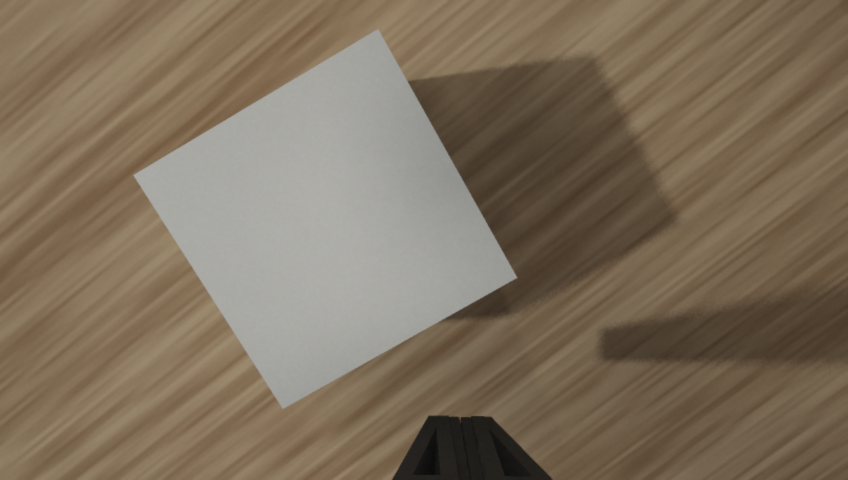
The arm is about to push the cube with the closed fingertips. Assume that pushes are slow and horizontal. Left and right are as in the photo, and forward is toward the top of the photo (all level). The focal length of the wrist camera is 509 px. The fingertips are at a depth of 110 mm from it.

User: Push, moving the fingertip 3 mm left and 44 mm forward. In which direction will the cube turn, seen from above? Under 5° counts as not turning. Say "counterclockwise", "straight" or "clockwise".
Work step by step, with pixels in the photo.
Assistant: The push goes from (459, 437) to (447, 234).
In the photo, it goes mostly up.
The center of mass is at (347, 216). Projected to the push's height, it's at (332, 225).
The push's line passes right of the center of mass.
Pushing up, right of the center of mass, turns it counterclockwise.
Answer: counterclockwise
